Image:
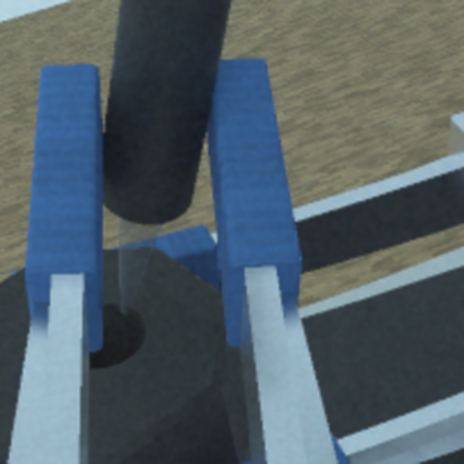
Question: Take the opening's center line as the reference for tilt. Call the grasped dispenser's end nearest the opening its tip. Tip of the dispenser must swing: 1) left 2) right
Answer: 2

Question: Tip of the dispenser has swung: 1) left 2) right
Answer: 1

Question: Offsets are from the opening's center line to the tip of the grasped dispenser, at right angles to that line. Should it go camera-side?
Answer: Yes.

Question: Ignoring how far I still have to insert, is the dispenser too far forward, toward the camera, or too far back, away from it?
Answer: It's too far back.

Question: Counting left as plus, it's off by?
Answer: -4.6 mm

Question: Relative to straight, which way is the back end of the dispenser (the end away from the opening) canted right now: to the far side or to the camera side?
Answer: Camera side

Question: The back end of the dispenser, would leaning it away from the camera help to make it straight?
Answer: Yes

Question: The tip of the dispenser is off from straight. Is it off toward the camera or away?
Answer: away
